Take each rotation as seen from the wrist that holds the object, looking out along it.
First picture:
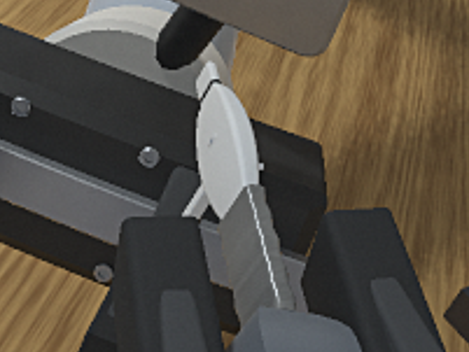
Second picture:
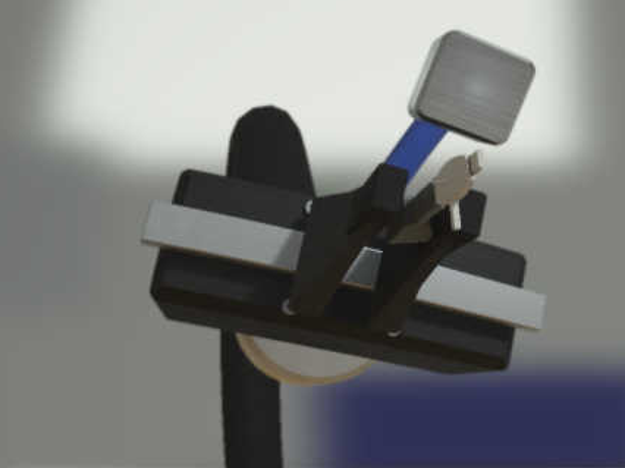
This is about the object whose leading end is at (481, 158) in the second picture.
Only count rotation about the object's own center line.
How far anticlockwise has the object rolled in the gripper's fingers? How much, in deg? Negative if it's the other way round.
-17
